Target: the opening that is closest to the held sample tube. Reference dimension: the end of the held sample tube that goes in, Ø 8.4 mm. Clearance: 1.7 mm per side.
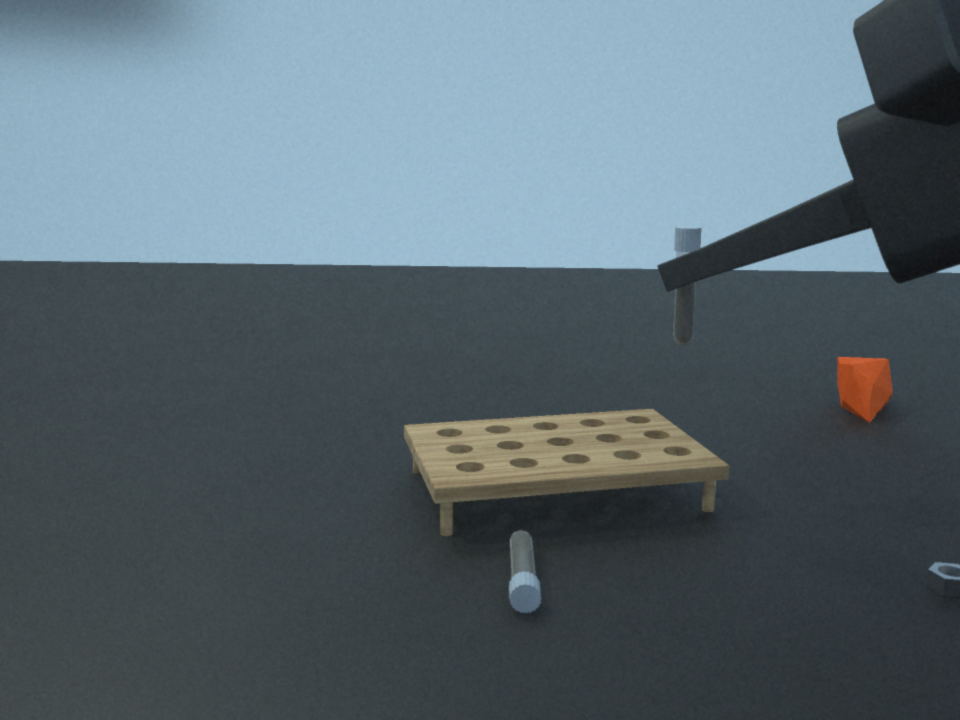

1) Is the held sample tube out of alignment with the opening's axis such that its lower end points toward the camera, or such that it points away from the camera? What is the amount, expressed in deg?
0°
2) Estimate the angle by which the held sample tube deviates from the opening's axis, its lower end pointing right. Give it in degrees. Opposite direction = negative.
1
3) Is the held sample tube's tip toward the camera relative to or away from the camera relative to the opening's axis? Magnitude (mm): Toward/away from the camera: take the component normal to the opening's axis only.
0.0 mm
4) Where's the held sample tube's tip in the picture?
(683, 344)
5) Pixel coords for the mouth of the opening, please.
(677, 451)
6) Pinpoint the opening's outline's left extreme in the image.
(663, 450)
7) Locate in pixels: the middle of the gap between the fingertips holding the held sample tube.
(674, 273)
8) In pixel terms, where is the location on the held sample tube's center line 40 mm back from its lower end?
(687, 248)
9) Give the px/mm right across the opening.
2.4
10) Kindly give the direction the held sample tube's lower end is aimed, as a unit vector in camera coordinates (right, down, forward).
[0.01, 0.97, 0.25]
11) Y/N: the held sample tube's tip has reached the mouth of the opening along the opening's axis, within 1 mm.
no
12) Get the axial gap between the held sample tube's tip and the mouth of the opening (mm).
46.4 mm
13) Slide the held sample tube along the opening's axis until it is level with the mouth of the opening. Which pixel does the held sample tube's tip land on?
(677, 451)
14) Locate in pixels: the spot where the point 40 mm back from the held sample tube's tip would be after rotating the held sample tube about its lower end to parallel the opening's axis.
(688, 248)
